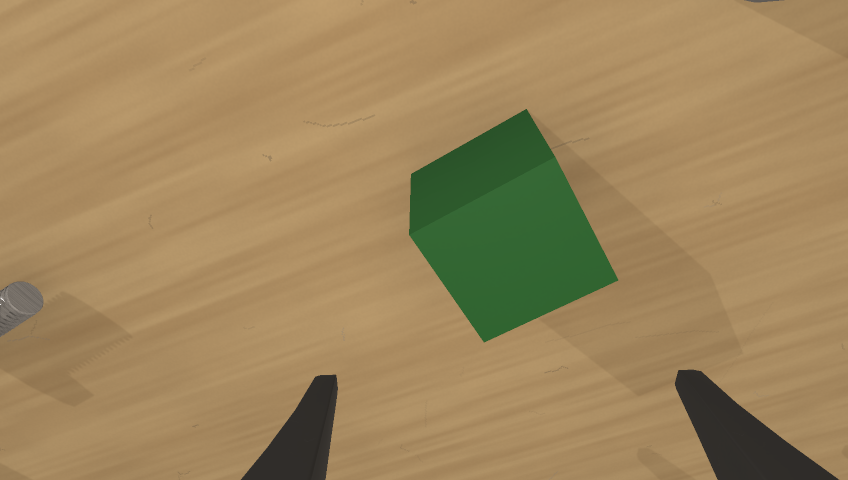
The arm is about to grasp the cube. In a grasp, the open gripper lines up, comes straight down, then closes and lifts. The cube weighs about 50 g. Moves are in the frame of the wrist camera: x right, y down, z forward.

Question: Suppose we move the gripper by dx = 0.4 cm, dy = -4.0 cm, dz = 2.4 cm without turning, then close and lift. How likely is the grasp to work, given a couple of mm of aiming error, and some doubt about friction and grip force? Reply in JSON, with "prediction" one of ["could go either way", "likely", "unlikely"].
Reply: {"prediction": "likely"}

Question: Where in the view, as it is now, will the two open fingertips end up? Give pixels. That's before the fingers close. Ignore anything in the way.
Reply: (368, 204) and (651, 201)
